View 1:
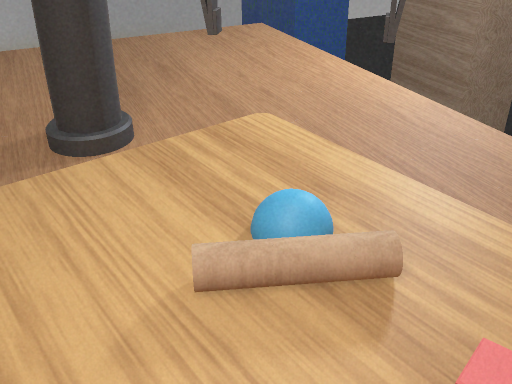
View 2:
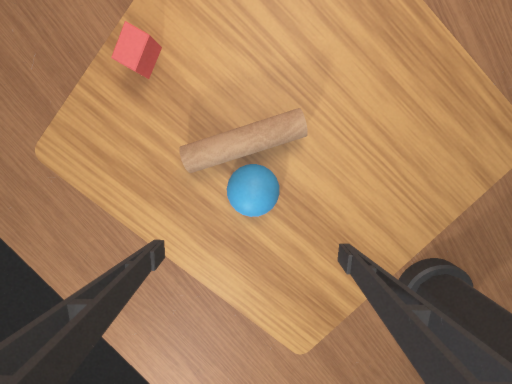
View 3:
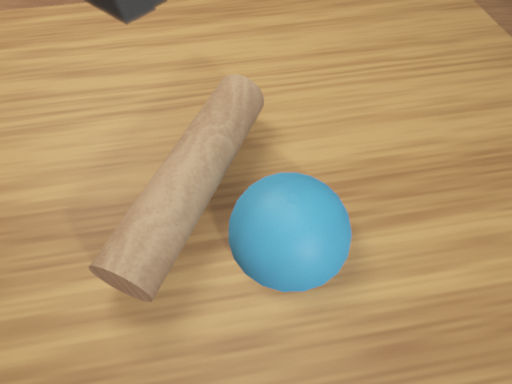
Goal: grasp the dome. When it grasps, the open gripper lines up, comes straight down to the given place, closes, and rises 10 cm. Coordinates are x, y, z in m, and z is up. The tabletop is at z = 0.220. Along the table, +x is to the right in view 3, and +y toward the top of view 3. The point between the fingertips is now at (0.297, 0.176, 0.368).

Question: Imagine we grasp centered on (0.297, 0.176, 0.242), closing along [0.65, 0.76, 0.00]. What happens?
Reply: It slips out of the fingers as they lift.
